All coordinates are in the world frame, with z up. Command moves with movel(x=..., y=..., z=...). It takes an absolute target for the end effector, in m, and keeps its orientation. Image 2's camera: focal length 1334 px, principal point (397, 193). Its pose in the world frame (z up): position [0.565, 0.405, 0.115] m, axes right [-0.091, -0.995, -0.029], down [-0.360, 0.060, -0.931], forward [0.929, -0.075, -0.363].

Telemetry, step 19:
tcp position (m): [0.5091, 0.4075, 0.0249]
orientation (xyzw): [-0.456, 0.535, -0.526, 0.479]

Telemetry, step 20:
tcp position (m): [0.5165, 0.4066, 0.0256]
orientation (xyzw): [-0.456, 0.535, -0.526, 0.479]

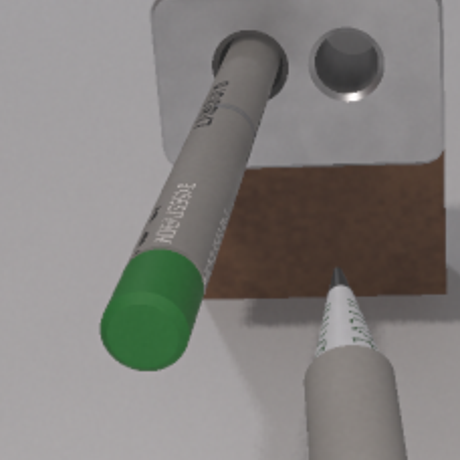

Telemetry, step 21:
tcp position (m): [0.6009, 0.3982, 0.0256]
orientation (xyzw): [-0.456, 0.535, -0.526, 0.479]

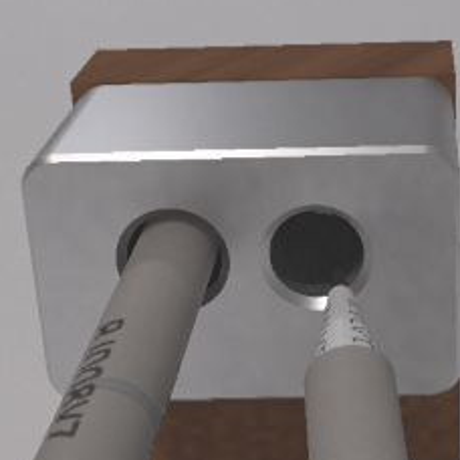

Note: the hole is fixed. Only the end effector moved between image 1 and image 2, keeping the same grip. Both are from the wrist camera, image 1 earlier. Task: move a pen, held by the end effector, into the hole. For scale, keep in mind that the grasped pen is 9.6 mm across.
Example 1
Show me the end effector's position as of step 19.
[0.5091, 0.4075, 0.0249]

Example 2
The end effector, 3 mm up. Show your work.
Now at [0.6009, 0.3982, 0.0256]
Move by [0.0000, 0.0000, 0.0030]
x: 0.6009 + 0.0000 = 0.6009
y: 0.3982 + 0.0000 = 0.3982
z: 0.0256 + 0.0030 = 0.0286
Final answer: movel(x=0.6009, y=0.3982, z=0.0286)
